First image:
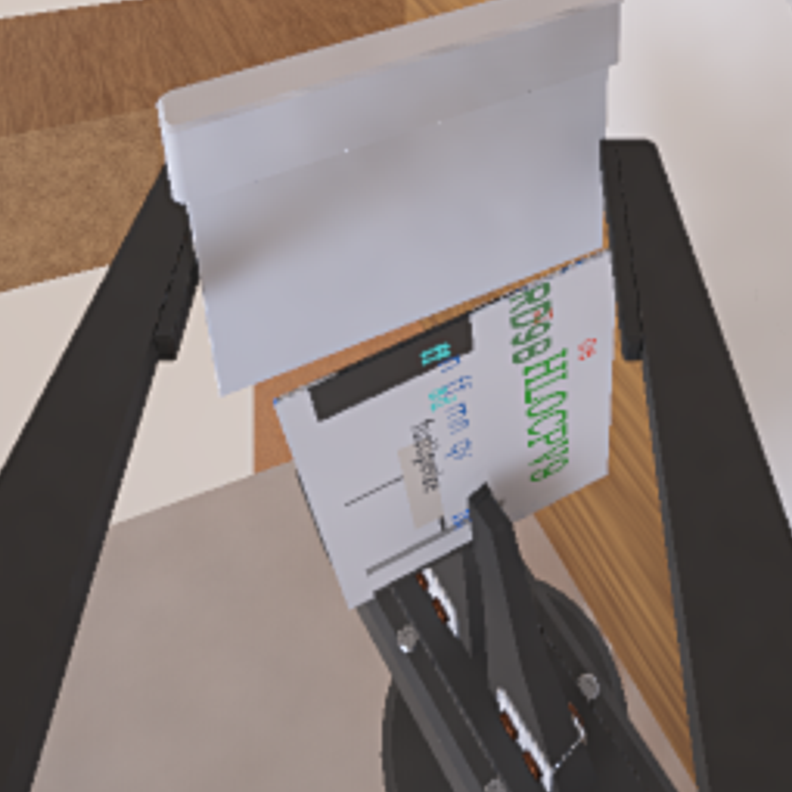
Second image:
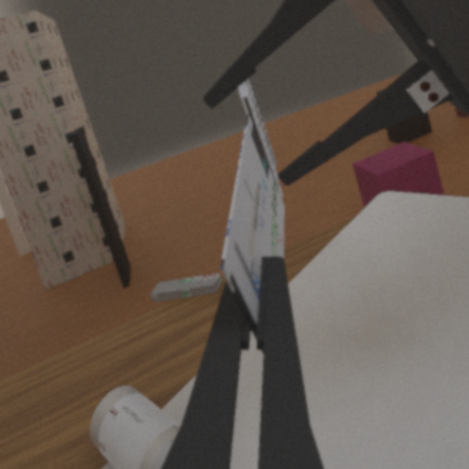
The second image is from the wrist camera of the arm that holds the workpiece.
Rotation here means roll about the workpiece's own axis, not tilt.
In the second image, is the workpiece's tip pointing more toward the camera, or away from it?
Away
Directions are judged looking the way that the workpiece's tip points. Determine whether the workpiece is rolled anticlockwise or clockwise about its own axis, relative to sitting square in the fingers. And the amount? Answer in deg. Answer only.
Anticlockwise, 16 degrees
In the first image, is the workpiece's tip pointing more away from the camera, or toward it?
Toward
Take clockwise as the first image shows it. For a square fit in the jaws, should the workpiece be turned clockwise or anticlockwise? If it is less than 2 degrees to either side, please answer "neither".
Anticlockwise
